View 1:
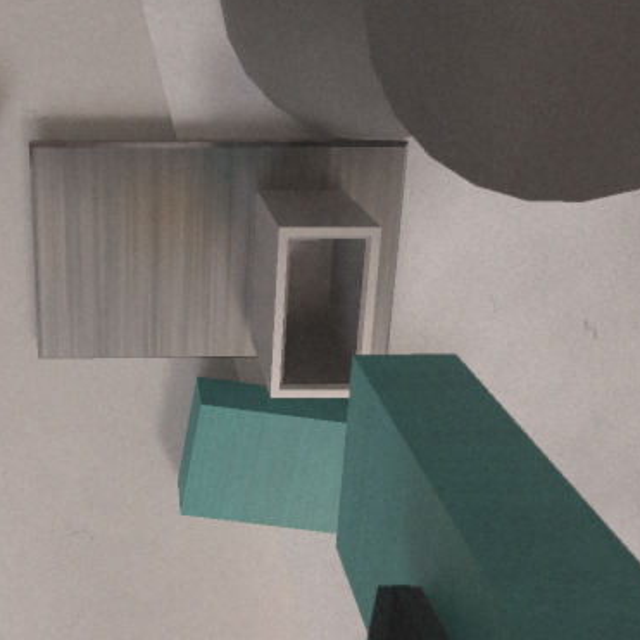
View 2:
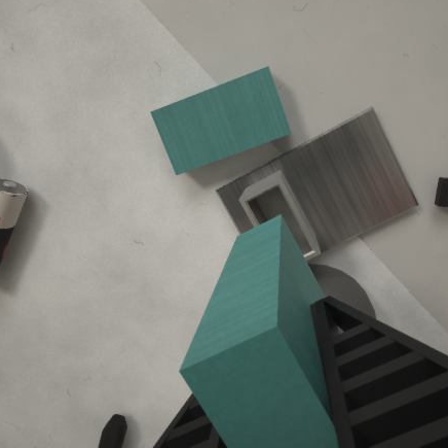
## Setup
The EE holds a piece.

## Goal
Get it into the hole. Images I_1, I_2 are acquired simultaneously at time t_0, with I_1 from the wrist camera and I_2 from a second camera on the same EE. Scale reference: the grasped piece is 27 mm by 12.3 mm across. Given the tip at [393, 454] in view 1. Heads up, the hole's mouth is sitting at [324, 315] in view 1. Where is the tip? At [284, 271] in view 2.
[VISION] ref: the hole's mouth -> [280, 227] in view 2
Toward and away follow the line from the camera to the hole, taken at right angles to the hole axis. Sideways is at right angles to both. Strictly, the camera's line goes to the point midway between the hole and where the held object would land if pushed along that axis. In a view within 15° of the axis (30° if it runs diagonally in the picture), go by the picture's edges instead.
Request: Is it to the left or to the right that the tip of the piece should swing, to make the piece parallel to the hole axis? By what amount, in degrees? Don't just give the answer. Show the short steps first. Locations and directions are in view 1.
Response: Tip at [393, 454]
20 mm back along its center line: [458, 569]
If it were straight, that would be at [457, 569]
The difference has a component of 1.1 px to the right
At about 10.29 px/mm, that's 1.1 / 10.29 = 0.1 mm
Its rear end leans asin(0.1 / 20) = 0° that way
Answer: 0 degrees
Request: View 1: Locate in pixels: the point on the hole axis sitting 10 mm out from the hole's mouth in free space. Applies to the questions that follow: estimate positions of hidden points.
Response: [338, 340]
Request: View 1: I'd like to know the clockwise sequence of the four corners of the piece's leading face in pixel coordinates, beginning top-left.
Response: [352, 354], [456, 354], [431, 546], [335, 546]
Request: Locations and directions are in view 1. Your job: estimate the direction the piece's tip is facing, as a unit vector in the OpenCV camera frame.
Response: [-0.01, -0.29, 0.96]
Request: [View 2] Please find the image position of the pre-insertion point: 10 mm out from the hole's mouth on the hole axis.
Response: [280, 235]
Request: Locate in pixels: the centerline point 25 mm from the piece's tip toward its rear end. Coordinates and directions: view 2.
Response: [284, 325]
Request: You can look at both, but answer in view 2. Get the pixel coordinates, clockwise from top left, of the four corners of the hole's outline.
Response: [247, 202], [278, 186], [312, 251], [282, 266]
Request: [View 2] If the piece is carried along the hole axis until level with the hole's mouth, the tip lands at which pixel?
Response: [283, 225]
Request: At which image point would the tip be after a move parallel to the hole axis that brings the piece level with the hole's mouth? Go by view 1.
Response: [316, 314]
